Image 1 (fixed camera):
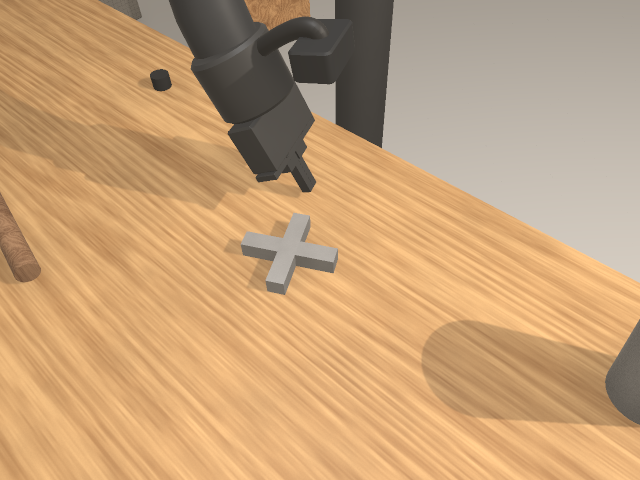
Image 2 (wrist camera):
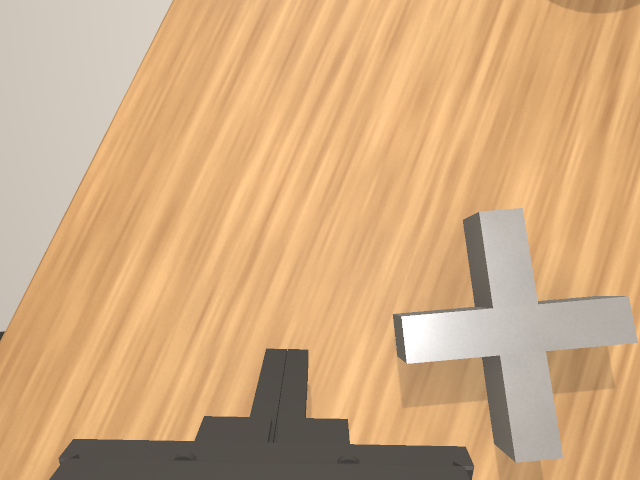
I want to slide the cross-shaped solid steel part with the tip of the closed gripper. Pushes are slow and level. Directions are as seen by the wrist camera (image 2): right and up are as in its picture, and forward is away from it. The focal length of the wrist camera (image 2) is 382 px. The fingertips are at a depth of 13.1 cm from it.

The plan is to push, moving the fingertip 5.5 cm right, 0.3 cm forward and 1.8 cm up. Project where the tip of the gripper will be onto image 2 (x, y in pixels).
[445, 304]

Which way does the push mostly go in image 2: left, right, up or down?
right

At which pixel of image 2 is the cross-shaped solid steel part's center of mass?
[508, 327]

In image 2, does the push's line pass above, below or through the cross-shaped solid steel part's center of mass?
Above it

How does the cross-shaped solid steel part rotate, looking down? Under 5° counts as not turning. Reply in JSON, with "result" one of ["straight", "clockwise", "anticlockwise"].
{"result": "clockwise"}
